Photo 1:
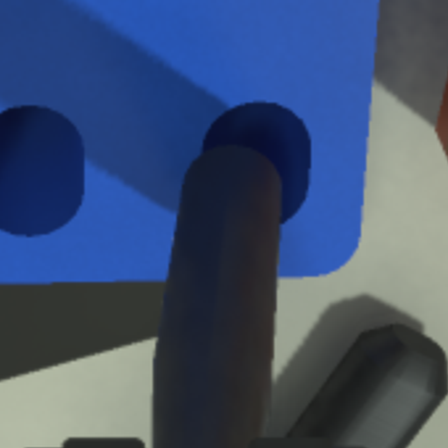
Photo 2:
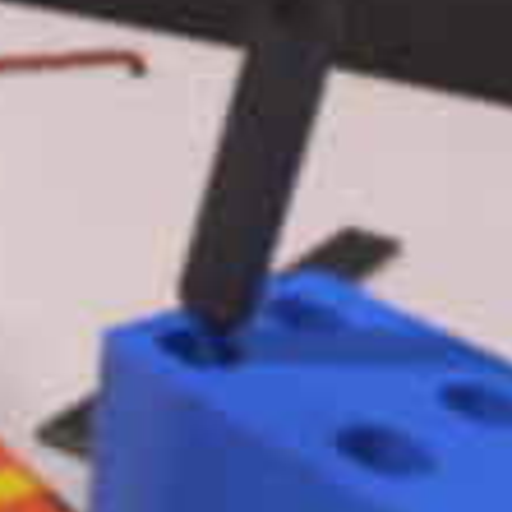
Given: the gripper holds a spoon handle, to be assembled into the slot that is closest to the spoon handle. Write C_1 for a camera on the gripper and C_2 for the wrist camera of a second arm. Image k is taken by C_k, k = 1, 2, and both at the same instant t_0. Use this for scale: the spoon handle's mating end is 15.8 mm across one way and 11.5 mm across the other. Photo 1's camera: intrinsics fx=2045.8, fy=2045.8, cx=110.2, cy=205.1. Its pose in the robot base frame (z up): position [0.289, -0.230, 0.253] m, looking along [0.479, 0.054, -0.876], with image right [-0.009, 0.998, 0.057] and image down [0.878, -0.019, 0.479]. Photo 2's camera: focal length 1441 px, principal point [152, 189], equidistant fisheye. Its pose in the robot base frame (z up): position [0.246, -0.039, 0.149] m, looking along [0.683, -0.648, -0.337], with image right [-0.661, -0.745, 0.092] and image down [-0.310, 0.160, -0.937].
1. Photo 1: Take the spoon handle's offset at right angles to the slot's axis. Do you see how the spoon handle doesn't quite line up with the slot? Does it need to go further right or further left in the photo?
It needs to go further right.

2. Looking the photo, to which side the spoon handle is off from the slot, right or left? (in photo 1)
Left

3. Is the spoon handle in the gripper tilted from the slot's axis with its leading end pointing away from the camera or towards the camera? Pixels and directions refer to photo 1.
Away

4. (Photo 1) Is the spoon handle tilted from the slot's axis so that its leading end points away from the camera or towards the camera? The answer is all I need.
Away

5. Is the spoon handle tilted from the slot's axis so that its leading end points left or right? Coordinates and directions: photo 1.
Right

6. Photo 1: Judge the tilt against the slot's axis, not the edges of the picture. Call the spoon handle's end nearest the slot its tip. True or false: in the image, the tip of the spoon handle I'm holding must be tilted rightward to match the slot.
False

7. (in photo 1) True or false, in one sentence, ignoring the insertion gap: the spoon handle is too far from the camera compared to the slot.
True, it is too far from the camera.

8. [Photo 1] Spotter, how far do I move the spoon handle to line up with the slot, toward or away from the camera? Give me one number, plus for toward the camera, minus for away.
+0.9 mm
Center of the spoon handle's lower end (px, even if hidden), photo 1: [232, 194]
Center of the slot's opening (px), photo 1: [255, 168]
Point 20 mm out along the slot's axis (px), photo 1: [277, 253]
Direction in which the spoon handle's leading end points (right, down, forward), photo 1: [0.10, -0.41, 0.91]
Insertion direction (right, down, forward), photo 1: [-0.06, -0.48, 0.88]
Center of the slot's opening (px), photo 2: [201, 349]
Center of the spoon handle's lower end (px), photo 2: [209, 323]
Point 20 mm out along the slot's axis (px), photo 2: [213, 241]
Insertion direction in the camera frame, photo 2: [-0.09, 0.94, 0.34]
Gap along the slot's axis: 0.0035 m
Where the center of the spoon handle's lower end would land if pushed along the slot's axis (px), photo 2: [207, 341]
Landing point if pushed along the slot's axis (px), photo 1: [229, 180]
